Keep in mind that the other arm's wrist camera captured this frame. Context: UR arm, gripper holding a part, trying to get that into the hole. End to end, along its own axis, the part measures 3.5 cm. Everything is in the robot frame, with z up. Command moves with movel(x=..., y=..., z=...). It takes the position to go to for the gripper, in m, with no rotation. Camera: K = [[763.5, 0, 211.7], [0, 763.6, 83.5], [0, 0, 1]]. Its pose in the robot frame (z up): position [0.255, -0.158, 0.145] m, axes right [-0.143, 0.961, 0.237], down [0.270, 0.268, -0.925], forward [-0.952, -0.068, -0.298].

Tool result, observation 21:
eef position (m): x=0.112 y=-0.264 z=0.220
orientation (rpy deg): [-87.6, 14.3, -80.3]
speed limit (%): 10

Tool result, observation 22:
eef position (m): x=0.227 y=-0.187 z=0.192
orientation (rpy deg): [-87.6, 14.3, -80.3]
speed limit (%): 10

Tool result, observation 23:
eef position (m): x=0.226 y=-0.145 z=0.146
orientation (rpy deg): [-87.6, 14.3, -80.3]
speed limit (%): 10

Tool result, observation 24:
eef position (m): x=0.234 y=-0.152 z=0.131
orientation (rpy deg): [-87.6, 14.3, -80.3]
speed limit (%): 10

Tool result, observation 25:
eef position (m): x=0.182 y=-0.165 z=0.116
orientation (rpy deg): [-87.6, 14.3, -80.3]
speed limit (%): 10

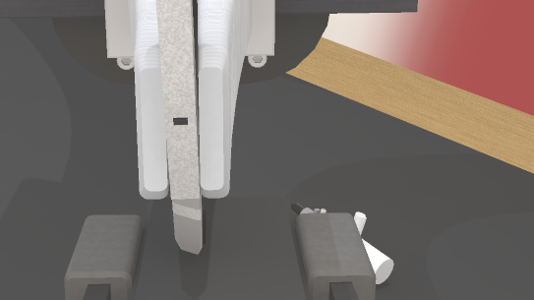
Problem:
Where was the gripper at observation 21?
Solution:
x=0.112 y=-0.264 z=0.220

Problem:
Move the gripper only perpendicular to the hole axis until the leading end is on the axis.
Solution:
movel(x=0.178, y=-0.166, z=0.116)

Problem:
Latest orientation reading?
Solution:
[-87.6, 14.3, -80.3]
